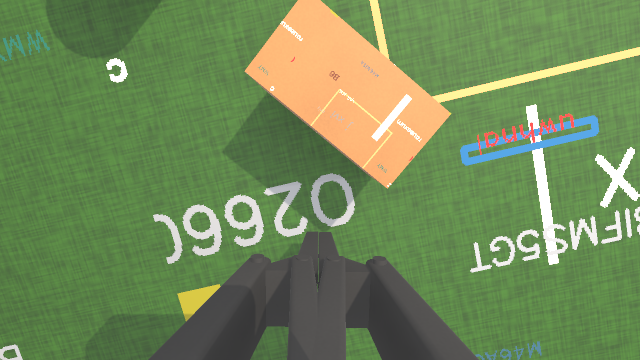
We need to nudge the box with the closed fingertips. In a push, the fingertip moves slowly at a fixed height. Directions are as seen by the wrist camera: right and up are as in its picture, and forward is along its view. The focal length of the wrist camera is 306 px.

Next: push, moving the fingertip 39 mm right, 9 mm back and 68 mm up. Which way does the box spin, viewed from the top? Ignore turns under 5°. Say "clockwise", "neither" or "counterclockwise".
counterclockwise

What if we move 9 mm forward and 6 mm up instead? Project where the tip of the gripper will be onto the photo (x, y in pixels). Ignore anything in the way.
(318, 235)

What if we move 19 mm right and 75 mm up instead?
(359, 89)
